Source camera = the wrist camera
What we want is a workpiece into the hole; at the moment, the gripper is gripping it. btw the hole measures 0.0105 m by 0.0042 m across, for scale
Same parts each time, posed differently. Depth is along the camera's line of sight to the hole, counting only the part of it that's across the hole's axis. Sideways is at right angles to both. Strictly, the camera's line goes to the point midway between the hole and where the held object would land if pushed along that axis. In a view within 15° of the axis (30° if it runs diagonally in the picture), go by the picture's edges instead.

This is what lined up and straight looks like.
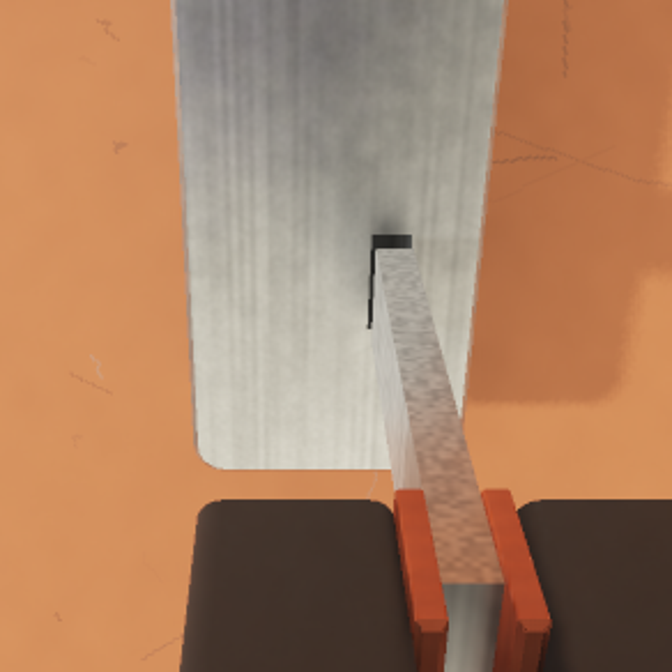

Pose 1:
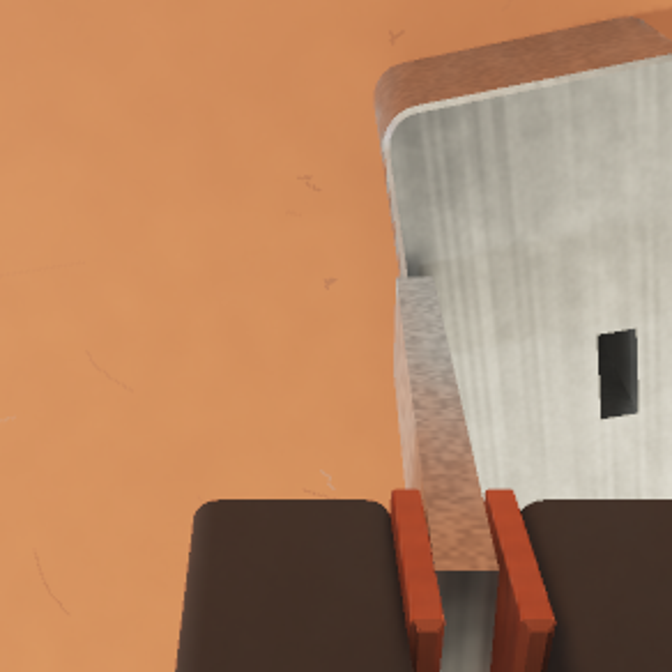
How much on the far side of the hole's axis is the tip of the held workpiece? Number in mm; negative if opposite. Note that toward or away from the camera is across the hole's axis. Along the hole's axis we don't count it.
-16.0
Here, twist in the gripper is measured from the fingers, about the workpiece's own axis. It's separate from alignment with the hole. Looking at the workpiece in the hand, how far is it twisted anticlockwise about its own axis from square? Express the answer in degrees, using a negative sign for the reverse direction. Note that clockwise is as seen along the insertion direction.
+1.3
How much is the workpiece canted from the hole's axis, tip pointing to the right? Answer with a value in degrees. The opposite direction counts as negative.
+0.1
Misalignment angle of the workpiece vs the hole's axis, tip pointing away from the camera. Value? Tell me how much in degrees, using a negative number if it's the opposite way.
+4.0
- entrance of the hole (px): (618, 374)
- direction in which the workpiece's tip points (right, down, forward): [0.05, -0.50, 0.86]
